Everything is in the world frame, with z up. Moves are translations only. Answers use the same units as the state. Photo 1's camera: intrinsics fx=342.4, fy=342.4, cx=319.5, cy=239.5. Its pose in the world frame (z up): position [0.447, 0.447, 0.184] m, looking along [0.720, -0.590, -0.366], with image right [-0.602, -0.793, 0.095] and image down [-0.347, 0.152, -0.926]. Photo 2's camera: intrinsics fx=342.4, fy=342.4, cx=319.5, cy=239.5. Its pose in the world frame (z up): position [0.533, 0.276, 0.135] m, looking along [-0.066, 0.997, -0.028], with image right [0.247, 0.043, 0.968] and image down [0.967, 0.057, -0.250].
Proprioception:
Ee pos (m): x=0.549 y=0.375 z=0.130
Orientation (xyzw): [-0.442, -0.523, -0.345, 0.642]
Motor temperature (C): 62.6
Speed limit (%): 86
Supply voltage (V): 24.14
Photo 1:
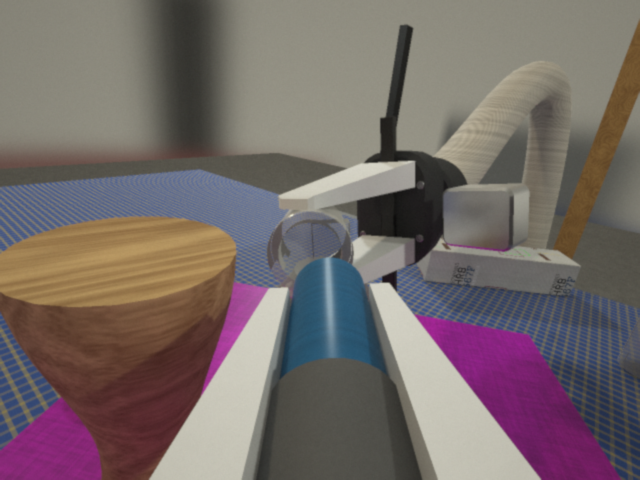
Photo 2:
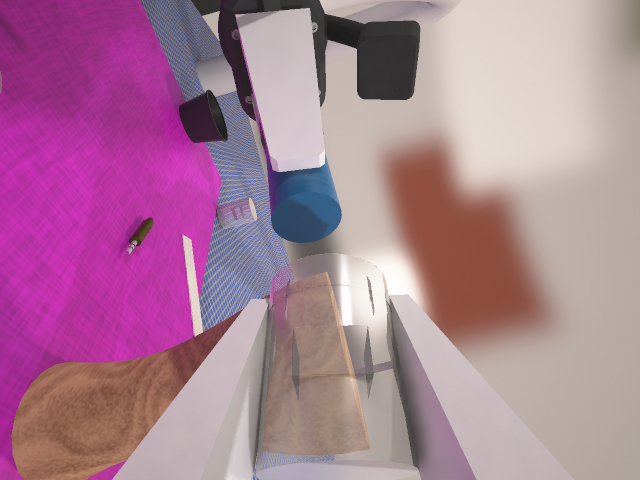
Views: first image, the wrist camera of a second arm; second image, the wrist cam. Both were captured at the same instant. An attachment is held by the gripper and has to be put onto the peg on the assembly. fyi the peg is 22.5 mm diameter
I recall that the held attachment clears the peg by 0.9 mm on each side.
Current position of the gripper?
x=0.549 y=0.375 z=0.130
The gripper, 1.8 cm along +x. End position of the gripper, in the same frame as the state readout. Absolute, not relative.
x=0.567 y=0.375 z=0.130
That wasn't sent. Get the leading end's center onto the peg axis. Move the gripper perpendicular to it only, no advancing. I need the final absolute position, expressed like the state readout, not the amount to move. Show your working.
Now at x=0.549 y=0.375 z=0.130
Move by x=-0.004 y=-0.005 z=-0.002
x: 0.549 - 0.004 = 0.545
y: 0.375 - 0.005 = 0.370
z: 0.130 - 0.002 = 0.128
=> x=0.545 y=0.370 z=0.128
